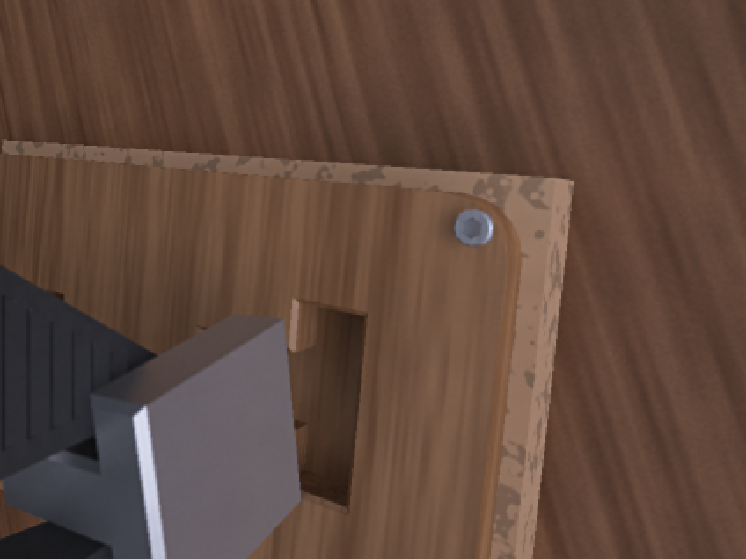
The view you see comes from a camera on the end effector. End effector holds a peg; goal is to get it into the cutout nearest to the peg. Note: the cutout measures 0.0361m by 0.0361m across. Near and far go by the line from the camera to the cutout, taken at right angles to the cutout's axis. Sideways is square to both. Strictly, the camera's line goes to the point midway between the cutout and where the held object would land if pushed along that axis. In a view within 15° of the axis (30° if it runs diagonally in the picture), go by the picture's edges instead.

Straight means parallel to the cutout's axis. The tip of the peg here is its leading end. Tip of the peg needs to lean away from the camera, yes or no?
Yes
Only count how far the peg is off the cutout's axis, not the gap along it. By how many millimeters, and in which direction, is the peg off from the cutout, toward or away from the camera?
1.3 mm away from the camera
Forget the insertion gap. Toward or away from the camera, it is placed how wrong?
Too far away from the camera
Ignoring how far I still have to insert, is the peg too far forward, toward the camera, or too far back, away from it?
It's too far back.
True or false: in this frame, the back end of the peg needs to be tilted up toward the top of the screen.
True
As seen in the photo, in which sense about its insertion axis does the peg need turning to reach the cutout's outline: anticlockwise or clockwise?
clockwise
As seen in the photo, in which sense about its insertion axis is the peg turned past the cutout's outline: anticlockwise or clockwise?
anticlockwise
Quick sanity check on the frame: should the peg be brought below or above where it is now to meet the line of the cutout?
Below
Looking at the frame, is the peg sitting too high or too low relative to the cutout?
Too high
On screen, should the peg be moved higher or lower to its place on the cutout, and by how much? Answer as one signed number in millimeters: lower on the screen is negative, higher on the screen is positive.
-2.8 mm
